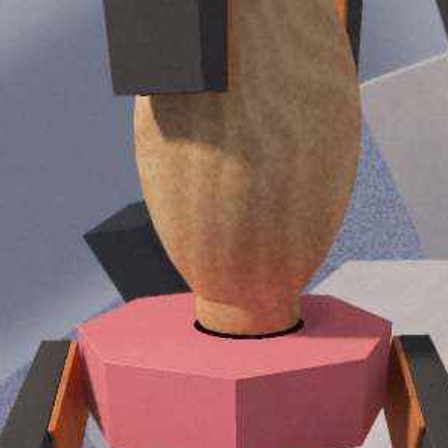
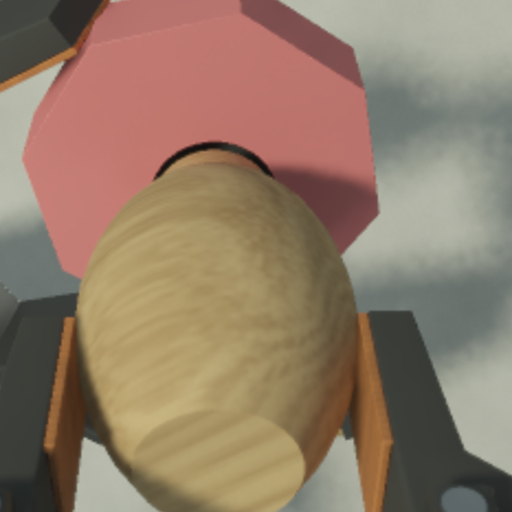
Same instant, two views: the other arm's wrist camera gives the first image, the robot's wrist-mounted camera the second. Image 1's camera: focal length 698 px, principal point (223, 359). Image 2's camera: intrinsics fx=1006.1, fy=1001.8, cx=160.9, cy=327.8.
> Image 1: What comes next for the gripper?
It's lined up and straight, so slide it straight in.
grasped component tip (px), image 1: (248, 320)
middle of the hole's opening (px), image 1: (248, 323)
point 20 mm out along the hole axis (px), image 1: (247, 219)
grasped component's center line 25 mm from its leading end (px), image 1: (247, 188)
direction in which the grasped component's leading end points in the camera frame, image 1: [0.02, 0.95, 0.33]
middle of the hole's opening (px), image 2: (213, 197)
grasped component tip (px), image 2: (213, 199)
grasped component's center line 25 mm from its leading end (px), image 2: (214, 288)
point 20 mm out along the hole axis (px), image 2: (214, 267)
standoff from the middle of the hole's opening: 1 mm
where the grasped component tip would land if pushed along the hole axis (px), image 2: (213, 197)
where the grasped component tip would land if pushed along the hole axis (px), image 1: (248, 323)
